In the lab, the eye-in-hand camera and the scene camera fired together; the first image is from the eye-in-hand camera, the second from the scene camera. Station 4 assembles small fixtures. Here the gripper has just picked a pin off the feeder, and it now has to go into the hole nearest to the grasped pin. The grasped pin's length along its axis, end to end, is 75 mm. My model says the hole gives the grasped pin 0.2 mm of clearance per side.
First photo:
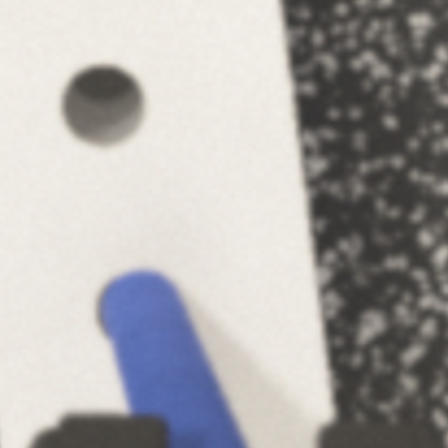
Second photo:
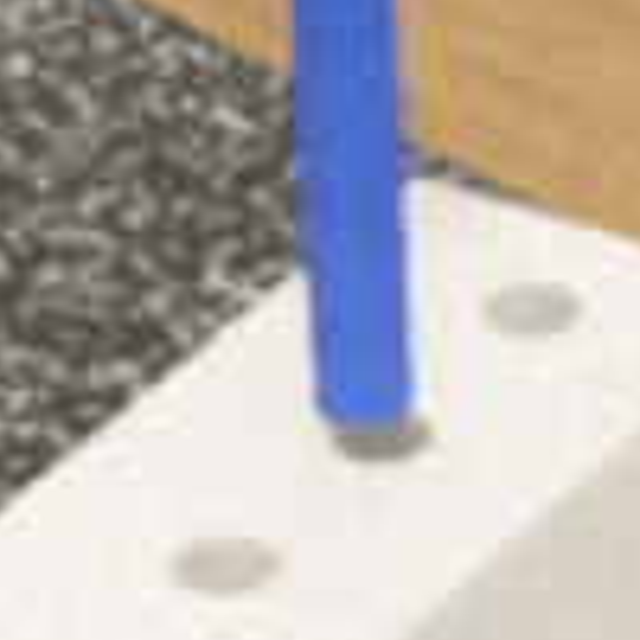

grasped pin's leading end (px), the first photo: (142, 307)
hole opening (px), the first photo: (136, 310)
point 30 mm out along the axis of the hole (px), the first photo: (143, 402)
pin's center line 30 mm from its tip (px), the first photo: (176, 405)
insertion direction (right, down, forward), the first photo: [-0.07, -0.23, 0.97]
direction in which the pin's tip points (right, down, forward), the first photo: [-0.15, -0.25, 0.96]
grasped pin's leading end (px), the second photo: (363, 400)
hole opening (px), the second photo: (380, 435)
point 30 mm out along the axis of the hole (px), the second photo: (380, 108)
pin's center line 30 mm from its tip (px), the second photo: (346, 59)
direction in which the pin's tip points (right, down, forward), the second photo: [0.11, 0.81, 0.58]
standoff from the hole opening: 3.8 mm
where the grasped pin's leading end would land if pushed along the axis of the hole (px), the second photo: (363, 440)
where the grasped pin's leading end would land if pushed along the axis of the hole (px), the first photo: (141, 297)
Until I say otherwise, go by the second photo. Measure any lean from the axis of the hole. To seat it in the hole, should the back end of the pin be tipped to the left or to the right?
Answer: right
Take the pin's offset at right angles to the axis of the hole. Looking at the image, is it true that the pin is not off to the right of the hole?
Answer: Yes
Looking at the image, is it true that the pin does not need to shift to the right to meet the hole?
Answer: No
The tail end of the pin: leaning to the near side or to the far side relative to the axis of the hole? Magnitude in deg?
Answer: far side, 3.6°
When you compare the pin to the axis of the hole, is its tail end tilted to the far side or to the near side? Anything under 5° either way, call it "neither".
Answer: neither
